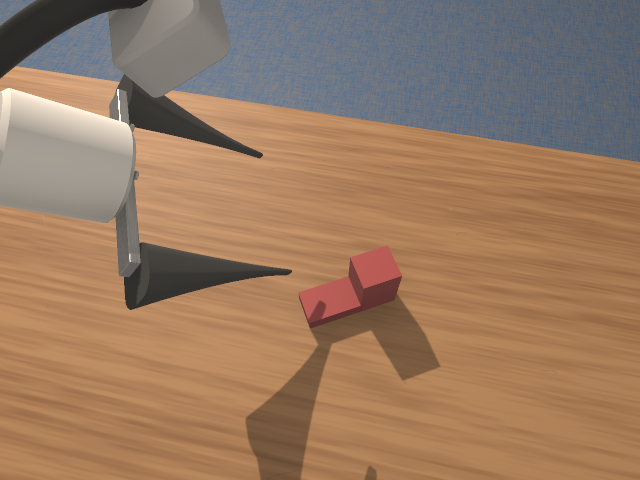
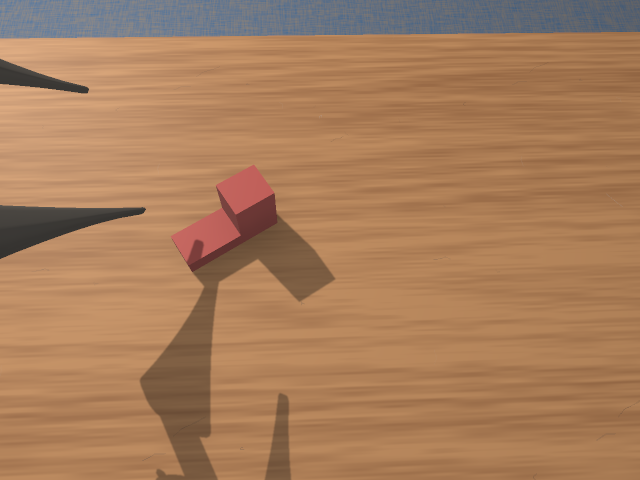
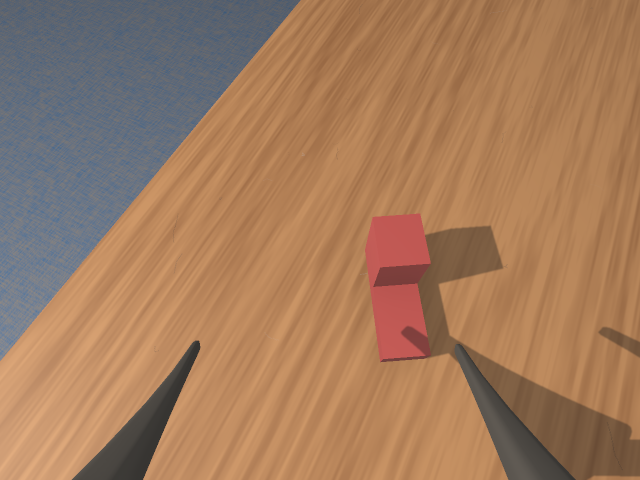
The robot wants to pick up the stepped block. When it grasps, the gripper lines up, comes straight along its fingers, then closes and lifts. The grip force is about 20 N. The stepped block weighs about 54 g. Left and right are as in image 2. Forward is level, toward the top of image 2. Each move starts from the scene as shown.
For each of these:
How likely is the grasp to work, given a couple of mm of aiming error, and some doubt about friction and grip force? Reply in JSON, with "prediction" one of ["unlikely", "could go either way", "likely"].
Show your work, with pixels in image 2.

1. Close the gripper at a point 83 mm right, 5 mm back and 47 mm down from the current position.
Open fingertips: (221, 141) and (283, 250)
Their height above the table: 44 mm
Way in: clear.
The fingers overlap it by 9 mm from their tips.
Width at the pads: 28 mm
Once gripped, the pads press on it about 5° from head-on.
Weight: about 54 g
Center of mass: (236, 215)
The pads can hold that.
Answer: {"prediction": "likely"}

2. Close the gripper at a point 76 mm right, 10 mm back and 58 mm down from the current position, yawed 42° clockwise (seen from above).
Open fingertips: (222, 268) and (261, 149)
Their height above the table: 33 mm
Way in: clear.
The fingers overlap it by 24 mm from their tips.
They meet a corner or a slope.
That's too steep for friction to hold.
Answer: {"prediction": "unlikely"}

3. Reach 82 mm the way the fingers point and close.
Open fingertips: (190, 106) and (246, 206)
Their height above the table: 39 mm
Way in: a finger hits the stepped block at (231, 207).
Answer: {"prediction": "unlikely"}

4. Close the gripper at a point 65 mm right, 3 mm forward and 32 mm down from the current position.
Open fingertips: (195, 119) and (256, 229)
Their height above the table: 59 mm
Way in: clear.
Between the pads: nothing. They close 14 mm short of it.
Answer: {"prediction": "unlikely"}

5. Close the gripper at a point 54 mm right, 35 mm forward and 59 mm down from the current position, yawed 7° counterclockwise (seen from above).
Open fingertips: (184, 110) and (253, 201)
Their height above the table: 33 mm
Way in: a finger hits the stepped block at (230, 206).
Answer: {"prediction": "unlikely"}

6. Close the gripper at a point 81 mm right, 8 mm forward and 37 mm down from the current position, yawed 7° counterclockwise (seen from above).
Open fingertips: (212, 121) and (288, 221)
Their height above the table: 54 mm
Way in: clear.
Between the pads: nothing. They close 5 mm to the side of it.
Answer: {"prediction": "unlikely"}
